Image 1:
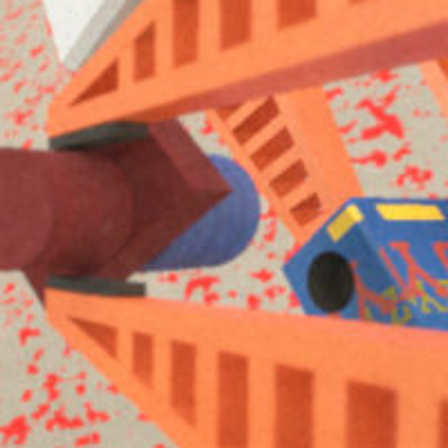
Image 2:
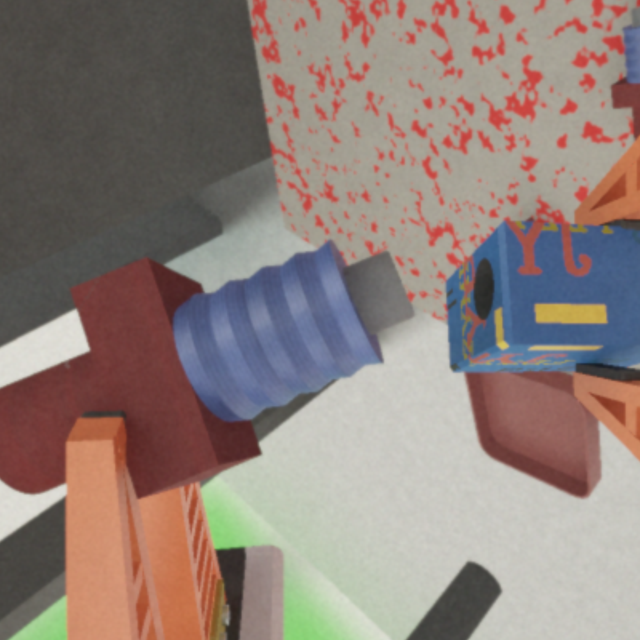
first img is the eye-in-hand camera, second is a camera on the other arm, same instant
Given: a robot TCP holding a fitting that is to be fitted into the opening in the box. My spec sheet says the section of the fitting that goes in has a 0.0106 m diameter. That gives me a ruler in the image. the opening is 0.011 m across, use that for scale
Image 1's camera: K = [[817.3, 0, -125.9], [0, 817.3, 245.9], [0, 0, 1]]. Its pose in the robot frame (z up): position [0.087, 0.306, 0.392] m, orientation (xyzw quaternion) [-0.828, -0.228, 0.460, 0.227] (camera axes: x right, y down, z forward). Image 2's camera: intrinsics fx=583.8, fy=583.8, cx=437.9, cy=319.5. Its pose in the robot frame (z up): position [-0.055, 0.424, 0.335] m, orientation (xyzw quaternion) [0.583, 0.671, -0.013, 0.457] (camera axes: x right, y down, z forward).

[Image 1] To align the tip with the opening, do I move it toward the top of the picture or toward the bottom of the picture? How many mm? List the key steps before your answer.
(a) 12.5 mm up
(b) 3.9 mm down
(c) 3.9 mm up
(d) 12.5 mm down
Tip at [223, 211], opening at [329, 282]
Gap along the axis ≈ 17.2 mm
Pushed straight in, it lands at [306, 212]
Its miss has a component of 70.1 px toward the top of the picture
Scale that way ≈ 5.63 px/mm
Offset = 70.1 / 5.63 = 12.5 mm
Answer: d

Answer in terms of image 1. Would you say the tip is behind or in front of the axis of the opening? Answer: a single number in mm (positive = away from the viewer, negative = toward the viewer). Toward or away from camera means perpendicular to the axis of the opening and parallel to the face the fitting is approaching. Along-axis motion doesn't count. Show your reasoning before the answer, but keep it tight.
Image 1: tip at [223, 211], opening at [329, 282]
Image 2: tip at [402, 283], opening at [483, 289]
Let g be the gap along the axis, d the offset away from image 1's camera, and s the offset downward in image 1
s ≈ -12.4 mm
In image 1 it looks 15.9 mm out along the axis: 0.74 g + 0.68 d + 0.04 s = 15.9
In image 2 it looks 11.8 mm out along the axis: 0.95 g - 0.12 d + 0.3 s = 11.8
Solving: g = 17.0 mm, d = 5.6 mm
Answer: +5.6

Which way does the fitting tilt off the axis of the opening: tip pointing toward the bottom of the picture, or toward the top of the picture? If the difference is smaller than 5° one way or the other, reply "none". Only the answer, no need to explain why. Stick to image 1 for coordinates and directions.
none

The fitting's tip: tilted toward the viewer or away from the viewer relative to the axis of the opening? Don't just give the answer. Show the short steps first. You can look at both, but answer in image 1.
If it were straight, the fitting would be seen about 53° from end-on
It's seen about 27° from end-on
Its tail end leans 53 - 27 = 26° toward the viewer, so its tip points away from the viewer
Answer: Away
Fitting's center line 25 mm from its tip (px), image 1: [144, 210]
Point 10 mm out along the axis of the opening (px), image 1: [280, 282]
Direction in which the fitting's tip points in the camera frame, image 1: [0.76, -0.02, 0.64]
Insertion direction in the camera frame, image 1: [0.97, 0.00, 0.24]
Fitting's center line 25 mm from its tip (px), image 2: [241, 349]
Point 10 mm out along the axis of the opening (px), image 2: [427, 287]
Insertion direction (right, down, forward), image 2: [0.97, 0.01, 0.25]
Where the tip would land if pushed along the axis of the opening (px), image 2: [512, 286]

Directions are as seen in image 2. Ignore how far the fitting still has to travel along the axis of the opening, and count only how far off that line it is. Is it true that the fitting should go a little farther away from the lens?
Yes

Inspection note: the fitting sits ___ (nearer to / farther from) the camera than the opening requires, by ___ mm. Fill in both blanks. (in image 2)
Nearer to, 13.6 mm

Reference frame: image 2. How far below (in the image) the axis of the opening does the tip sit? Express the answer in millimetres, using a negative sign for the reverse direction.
-0.6

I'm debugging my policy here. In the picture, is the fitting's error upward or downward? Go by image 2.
Upward
